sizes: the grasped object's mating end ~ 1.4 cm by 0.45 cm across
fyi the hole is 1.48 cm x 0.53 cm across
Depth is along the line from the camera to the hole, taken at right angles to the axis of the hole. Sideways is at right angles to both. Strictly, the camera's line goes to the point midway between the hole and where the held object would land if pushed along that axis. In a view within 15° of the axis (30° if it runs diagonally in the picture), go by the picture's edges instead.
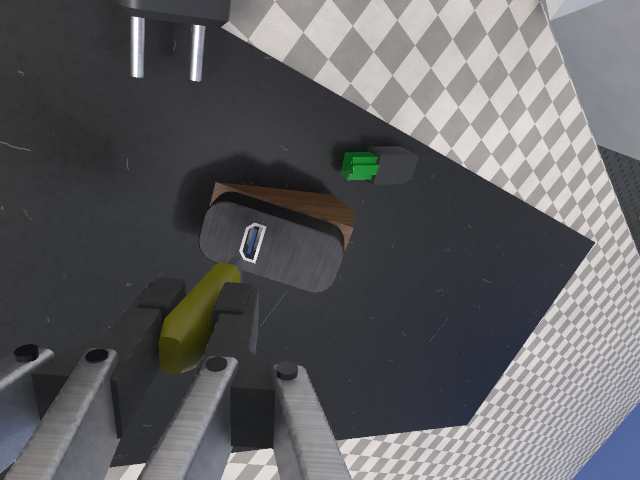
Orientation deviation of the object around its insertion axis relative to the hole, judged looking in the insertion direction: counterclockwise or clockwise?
counterclockwise

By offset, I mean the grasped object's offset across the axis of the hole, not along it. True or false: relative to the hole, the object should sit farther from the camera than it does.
True

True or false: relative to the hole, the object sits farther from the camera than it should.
False

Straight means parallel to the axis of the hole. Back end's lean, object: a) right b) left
b

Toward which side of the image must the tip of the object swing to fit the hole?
Left
